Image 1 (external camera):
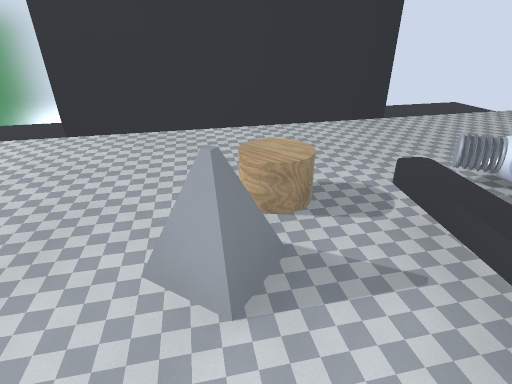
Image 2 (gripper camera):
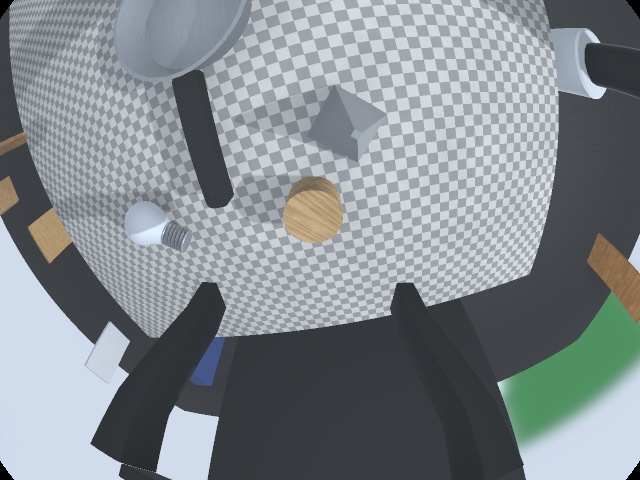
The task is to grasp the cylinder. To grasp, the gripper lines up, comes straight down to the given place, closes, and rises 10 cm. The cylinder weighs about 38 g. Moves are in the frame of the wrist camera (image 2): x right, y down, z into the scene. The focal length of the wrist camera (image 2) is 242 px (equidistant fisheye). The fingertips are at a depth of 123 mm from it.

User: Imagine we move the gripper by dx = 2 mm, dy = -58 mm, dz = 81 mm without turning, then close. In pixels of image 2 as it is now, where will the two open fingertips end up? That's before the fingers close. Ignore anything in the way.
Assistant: (260, 209) and (368, 207)

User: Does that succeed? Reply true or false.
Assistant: true

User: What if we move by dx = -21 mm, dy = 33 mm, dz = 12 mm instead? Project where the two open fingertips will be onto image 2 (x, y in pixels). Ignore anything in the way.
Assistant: (204, 338) and (349, 345)

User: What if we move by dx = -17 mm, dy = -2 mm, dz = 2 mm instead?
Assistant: (197, 290) and (361, 293)

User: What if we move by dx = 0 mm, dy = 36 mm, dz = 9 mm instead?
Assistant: (232, 348) and (384, 350)

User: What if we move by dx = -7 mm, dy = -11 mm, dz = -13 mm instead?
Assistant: (199, 279) and (387, 281)
